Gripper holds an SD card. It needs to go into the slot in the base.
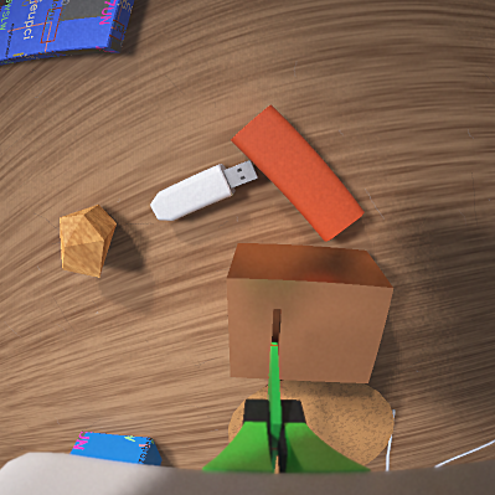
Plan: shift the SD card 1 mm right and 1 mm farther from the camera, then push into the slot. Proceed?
No. Tilt the SD card's tail end 2 degrees left, pivoting on its leading end. Then make that move, and slide it straight in.
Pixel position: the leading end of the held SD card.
(272, 371)
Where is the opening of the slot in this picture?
(275, 337)
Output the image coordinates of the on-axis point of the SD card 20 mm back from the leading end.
(273, 417)
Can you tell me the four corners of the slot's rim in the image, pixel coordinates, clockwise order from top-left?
(273, 308), (281, 309), (277, 362), (270, 362)
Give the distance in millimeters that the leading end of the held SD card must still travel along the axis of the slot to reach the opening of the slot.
22 mm
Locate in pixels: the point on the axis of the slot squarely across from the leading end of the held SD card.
(275, 373)
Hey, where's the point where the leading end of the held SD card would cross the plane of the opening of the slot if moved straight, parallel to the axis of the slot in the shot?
(273, 335)
